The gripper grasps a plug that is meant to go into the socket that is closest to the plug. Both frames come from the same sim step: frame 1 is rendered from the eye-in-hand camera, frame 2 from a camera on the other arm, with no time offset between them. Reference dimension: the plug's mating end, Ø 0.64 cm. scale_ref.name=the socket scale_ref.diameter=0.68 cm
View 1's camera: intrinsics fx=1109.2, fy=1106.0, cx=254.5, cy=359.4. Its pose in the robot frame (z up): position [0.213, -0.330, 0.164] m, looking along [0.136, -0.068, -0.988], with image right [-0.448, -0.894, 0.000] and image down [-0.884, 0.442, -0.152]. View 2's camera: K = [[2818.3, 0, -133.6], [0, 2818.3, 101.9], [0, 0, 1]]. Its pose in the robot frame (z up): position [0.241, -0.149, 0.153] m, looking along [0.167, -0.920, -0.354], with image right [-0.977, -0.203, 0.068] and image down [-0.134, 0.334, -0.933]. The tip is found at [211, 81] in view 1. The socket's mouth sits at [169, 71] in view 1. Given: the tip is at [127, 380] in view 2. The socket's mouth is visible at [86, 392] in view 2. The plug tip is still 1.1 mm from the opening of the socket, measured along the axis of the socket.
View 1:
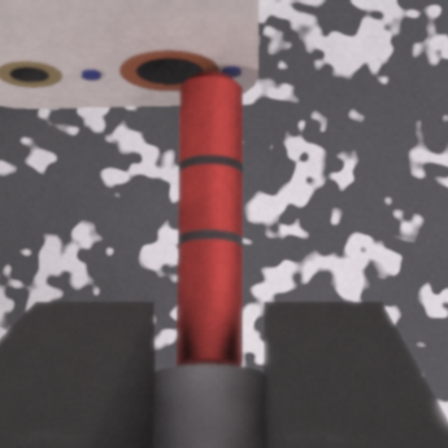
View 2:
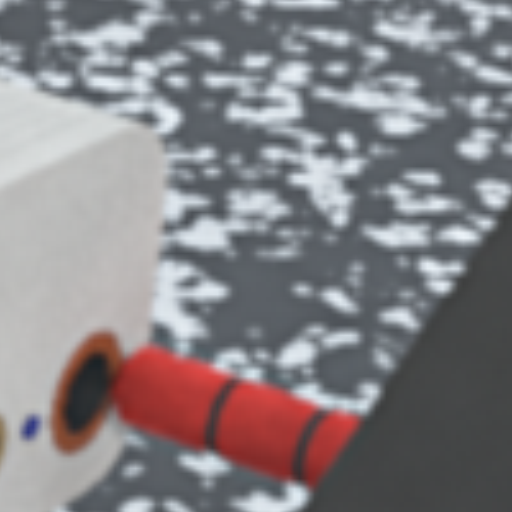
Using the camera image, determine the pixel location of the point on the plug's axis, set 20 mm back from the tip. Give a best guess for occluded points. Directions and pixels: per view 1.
[210, 273]
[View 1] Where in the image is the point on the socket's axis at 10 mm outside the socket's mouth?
[171, 166]
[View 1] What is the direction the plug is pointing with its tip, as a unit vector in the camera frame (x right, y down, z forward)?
[0.00, -0.98, 0.18]
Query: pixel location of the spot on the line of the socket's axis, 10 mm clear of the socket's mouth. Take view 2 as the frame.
[199, 435]
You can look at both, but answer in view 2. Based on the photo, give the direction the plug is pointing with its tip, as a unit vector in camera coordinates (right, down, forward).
[-0.78, -0.24, 0.57]
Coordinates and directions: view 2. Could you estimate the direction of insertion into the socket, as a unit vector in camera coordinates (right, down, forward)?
[-0.80, -0.26, 0.54]
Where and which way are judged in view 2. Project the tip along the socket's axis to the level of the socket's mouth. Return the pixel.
[115, 376]
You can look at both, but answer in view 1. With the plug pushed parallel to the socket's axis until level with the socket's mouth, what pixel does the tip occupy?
[211, 71]
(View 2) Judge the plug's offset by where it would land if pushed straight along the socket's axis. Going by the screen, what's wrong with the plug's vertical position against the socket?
It's high
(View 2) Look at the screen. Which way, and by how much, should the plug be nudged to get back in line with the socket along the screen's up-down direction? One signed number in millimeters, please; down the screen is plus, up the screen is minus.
+1.9 mm
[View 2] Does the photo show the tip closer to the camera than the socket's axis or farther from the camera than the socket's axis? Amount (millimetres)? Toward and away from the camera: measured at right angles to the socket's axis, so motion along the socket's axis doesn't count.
3.7 mm farther
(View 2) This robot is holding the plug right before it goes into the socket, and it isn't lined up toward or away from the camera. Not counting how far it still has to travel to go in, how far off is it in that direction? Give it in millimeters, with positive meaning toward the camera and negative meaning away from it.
-3.7 mm
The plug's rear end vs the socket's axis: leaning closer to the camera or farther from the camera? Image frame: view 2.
closer
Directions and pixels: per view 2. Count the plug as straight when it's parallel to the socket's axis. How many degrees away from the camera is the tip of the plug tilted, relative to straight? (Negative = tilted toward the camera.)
2°
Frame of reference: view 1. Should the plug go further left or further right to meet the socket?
left
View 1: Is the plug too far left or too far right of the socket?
right
